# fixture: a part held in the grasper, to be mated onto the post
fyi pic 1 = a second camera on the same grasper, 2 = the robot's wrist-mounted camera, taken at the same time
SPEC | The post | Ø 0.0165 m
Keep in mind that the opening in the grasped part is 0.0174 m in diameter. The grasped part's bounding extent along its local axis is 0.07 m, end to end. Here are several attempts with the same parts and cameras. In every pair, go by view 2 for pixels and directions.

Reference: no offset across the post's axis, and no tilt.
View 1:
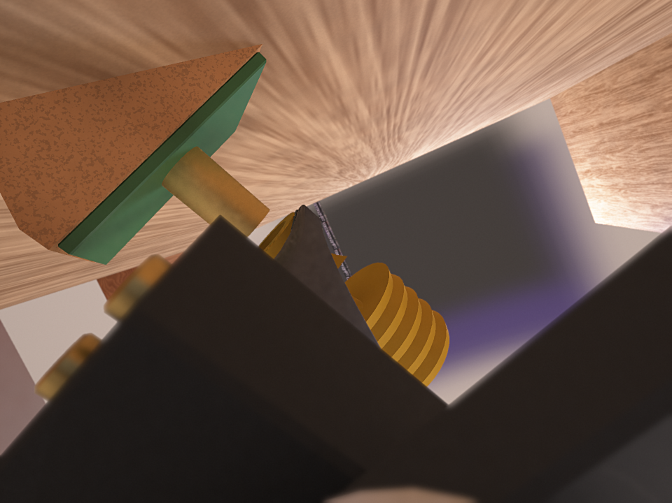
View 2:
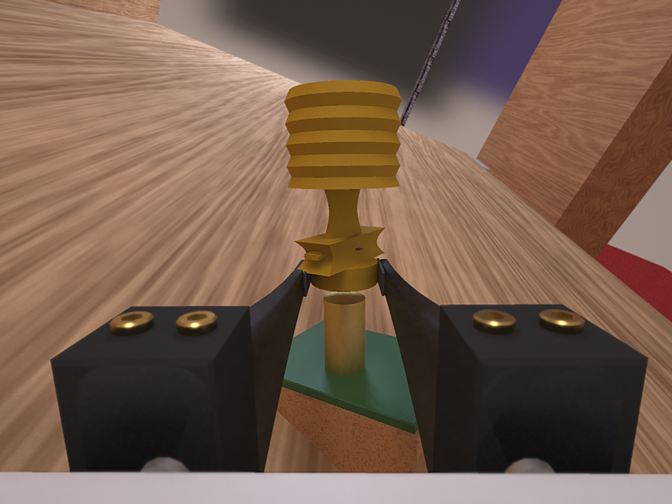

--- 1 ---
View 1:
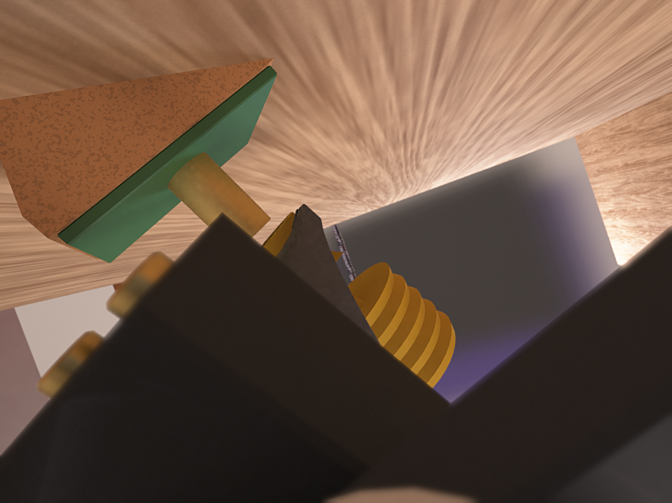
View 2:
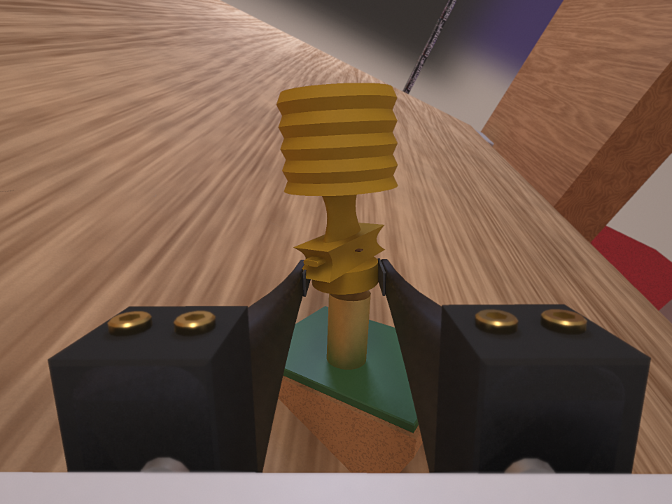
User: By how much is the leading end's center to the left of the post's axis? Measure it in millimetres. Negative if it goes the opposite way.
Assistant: 2.0
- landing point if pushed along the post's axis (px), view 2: [344, 292]

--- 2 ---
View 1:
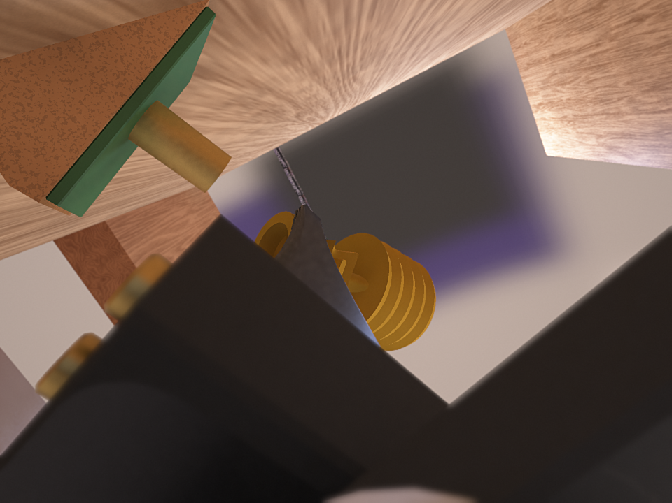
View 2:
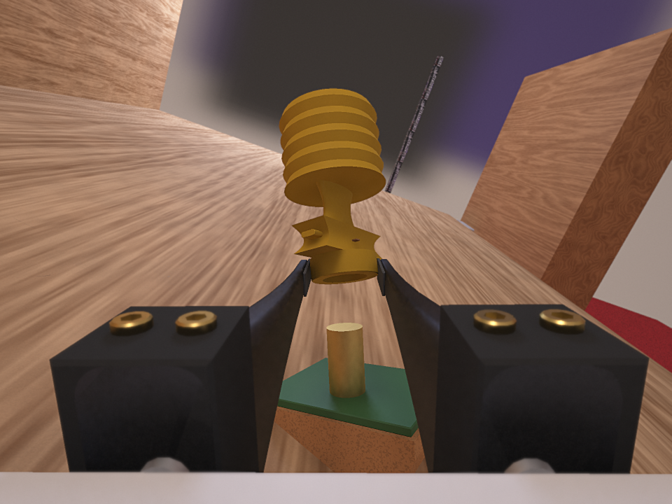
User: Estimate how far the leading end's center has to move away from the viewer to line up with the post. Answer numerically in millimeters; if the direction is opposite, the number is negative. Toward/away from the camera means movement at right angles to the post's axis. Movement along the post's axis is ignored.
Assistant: 26.8
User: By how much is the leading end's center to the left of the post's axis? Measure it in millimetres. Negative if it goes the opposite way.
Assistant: -1.2
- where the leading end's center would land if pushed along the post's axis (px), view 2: [348, 342]

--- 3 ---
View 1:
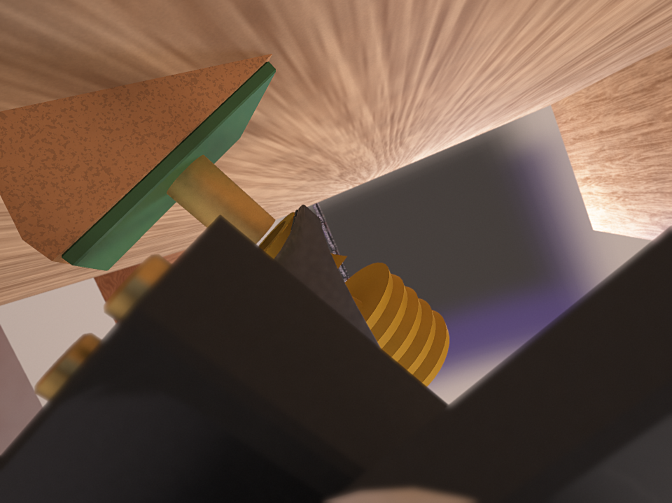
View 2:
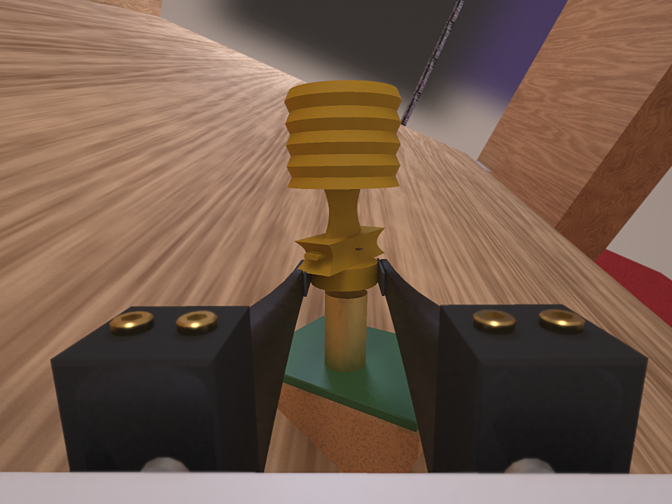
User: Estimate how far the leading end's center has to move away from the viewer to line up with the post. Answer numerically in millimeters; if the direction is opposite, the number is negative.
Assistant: -2.6
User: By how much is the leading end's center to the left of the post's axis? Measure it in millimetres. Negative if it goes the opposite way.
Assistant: 0.8
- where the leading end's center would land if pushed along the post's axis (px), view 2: [344, 289]
